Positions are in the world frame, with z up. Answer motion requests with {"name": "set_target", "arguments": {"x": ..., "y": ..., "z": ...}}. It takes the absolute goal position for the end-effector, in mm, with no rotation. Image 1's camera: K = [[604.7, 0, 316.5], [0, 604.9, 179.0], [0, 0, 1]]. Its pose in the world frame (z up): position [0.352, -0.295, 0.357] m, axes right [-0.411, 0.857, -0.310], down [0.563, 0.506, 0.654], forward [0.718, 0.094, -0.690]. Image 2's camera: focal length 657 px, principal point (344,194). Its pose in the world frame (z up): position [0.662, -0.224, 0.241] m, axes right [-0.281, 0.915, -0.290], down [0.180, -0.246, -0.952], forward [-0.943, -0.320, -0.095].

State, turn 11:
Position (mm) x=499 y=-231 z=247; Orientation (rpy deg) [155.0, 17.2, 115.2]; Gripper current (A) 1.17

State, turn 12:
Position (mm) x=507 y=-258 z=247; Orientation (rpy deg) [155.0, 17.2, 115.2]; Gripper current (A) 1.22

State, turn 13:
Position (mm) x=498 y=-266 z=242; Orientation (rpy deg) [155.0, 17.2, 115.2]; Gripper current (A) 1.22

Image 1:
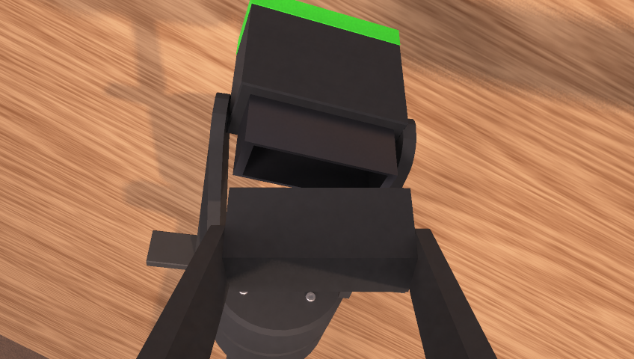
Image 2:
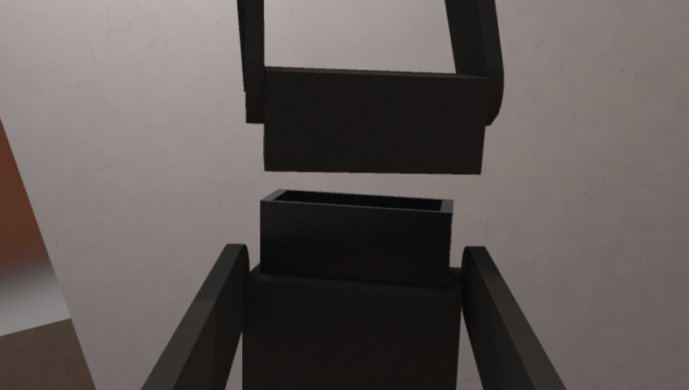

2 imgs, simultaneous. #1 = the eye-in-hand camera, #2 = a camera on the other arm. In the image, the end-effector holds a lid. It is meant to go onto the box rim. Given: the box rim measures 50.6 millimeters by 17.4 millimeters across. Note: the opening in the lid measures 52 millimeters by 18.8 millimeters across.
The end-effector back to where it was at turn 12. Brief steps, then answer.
Now at x=498 y=-266 z=242
Move by x=9 y=8 z=5
x: 498 + 9 = 507
y: -266 + 8 = -258
z: 242 + 5 = 247
Answer: {"name": "set_target", "arguments": {"x": 507, "y": -258, "z": 247}}
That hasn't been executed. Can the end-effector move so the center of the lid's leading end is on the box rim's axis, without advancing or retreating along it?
{"name": "set_target", "arguments": {"x": 496, "y": -269, "z": 243}}
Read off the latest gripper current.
1.22 A
